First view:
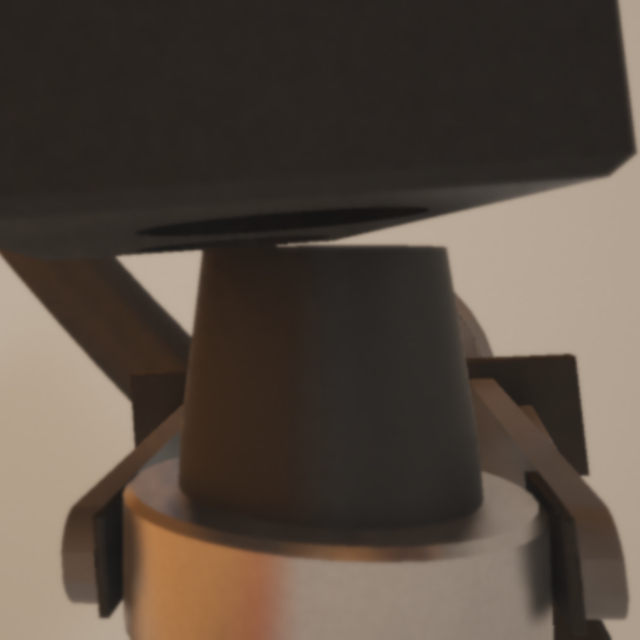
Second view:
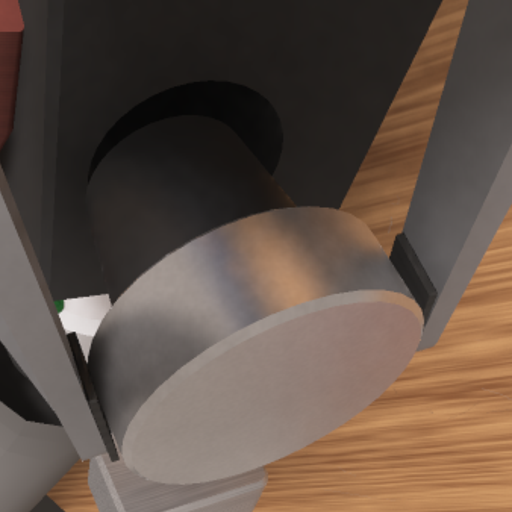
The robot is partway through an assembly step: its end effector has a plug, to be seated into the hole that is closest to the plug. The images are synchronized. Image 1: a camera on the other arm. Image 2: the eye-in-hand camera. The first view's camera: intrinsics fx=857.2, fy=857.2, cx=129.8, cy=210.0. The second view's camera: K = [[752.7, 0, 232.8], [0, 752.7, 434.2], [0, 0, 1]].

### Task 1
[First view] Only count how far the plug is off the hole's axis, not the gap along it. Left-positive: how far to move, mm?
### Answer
5 mm
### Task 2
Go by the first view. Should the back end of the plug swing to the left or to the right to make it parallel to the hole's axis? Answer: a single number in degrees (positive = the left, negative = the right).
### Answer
-4
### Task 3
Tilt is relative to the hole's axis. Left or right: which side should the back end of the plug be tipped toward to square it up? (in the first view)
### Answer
Right
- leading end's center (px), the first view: [320, 248]
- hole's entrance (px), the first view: [278, 223]
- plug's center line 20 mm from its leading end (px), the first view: [323, 421]
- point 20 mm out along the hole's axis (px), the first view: [292, 395]
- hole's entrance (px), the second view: [188, 169]
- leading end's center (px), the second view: [167, 187]
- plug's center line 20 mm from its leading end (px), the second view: [215, 281]
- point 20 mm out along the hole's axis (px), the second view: [228, 262]
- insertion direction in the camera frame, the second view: [-0.34, -0.86, 0.38]
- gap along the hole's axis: 0.3 cm
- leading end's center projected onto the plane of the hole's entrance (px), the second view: [161, 172]
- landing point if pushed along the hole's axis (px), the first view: [318, 220]
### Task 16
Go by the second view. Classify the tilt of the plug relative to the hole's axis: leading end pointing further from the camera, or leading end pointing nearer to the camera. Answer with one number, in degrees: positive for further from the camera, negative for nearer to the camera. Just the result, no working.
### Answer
-1
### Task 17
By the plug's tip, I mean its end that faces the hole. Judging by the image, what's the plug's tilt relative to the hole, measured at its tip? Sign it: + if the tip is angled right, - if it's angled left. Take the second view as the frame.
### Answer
-4°
